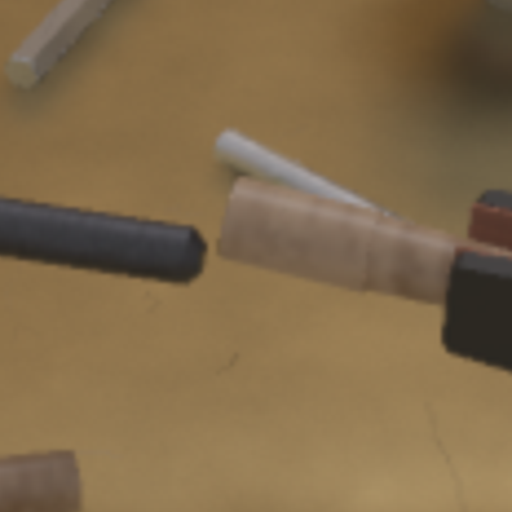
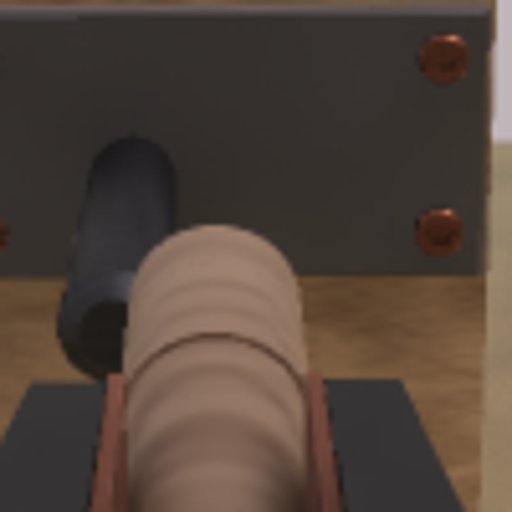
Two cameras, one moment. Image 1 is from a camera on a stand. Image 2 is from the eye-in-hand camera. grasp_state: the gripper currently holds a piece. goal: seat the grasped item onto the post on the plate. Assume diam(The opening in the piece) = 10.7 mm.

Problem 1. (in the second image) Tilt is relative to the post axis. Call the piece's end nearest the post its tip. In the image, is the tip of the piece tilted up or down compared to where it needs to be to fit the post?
up
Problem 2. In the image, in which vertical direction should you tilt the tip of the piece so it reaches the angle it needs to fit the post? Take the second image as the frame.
Down
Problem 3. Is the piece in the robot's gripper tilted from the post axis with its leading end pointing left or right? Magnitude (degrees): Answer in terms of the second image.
1° right
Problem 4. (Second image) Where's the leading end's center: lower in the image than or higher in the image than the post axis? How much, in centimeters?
0.3 cm higher
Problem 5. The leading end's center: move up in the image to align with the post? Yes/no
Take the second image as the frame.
No
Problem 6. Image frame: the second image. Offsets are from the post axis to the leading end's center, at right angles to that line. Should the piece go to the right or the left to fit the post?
It should go to the left.
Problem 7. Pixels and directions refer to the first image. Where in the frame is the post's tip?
[202, 258]
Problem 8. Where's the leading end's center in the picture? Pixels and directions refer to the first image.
[229, 217]
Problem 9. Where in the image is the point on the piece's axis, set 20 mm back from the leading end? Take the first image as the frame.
[345, 245]
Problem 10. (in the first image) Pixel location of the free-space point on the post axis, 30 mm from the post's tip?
[379, 285]
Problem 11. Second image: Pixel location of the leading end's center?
[215, 306]
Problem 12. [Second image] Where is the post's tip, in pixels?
[114, 333]
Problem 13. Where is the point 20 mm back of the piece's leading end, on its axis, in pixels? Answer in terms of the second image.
[215, 399]
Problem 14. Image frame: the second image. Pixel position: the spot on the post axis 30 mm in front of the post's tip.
[101, 446]
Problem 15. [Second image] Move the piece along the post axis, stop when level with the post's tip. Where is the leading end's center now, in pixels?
[214, 298]
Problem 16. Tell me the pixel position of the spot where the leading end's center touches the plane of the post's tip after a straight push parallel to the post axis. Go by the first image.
[214, 215]
